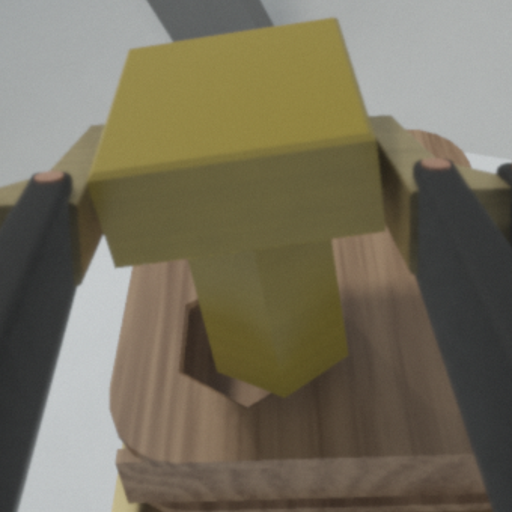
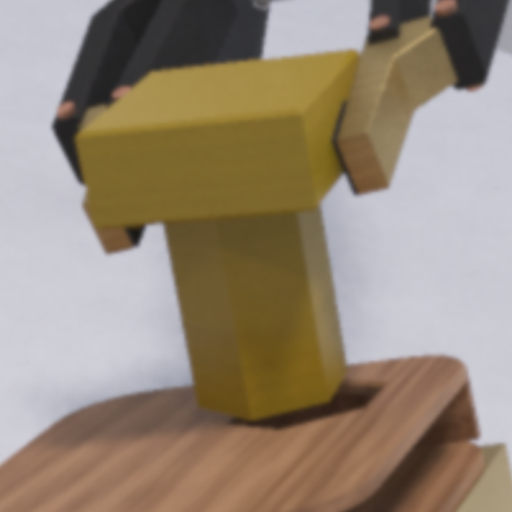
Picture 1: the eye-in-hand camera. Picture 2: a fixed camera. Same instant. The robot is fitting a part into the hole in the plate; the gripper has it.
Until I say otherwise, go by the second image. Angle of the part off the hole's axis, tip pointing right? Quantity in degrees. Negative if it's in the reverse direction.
-3

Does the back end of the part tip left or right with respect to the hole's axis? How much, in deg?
Right, 3°

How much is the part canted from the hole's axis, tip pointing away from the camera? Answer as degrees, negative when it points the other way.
+7

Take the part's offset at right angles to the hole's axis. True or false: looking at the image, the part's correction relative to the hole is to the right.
True

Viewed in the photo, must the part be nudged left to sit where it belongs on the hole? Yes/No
No

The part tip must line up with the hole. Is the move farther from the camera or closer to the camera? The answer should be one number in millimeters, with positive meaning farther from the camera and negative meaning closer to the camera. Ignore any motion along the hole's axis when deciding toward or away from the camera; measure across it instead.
-5

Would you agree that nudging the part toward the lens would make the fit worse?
No

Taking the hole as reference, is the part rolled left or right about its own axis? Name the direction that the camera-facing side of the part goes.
Right

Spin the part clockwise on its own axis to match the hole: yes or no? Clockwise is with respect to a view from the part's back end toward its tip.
Yes
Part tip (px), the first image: (280, 332)
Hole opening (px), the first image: (247, 334)
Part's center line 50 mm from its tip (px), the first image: (246, 163)
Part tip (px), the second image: (273, 389)
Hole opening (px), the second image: (307, 403)
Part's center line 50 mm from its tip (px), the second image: (235, 176)
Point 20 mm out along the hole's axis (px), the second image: (288, 317)
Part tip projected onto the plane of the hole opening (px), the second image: (276, 404)
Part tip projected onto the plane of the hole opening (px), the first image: (281, 341)
